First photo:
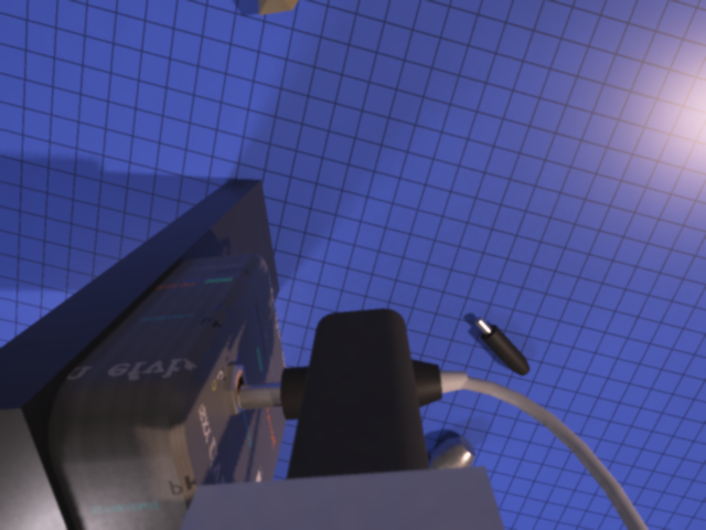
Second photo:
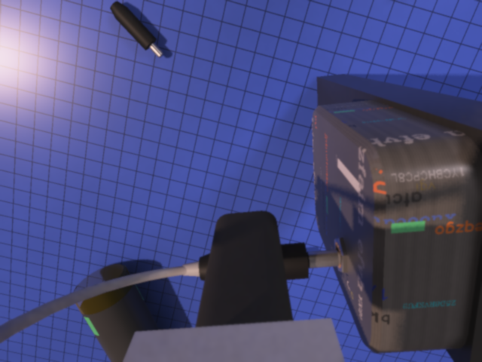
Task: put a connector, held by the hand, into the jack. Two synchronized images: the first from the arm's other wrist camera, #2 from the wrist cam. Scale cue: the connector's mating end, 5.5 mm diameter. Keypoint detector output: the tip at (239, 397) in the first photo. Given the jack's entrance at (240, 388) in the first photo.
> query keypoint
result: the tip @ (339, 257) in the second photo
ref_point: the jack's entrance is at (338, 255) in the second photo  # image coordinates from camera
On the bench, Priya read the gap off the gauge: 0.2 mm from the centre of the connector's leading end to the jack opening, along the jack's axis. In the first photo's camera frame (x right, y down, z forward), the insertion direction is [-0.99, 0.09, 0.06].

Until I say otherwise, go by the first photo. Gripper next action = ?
Shift the connector 2.0 mm up in the image and 1.8 mm away from the camera. Then push it straight in.
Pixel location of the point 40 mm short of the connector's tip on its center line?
(411, 383)
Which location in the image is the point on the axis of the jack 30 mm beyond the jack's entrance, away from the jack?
(367, 378)
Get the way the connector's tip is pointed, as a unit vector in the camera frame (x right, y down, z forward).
[-0.99, 0.09, 0.06]
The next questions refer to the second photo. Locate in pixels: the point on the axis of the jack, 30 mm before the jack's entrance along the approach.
(249, 261)
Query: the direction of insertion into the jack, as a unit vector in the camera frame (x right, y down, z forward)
[0.99, -0.09, -0.06]
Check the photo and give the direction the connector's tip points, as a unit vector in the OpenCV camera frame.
[0.99, -0.09, -0.06]
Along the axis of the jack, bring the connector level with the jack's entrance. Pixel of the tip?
(339, 257)
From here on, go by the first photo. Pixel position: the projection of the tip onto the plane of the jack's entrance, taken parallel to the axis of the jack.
(238, 397)
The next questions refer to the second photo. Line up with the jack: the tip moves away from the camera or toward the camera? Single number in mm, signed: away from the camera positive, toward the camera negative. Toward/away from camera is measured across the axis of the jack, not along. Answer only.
2.6
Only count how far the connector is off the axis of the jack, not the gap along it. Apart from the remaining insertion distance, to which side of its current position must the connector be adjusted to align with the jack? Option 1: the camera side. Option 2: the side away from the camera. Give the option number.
2
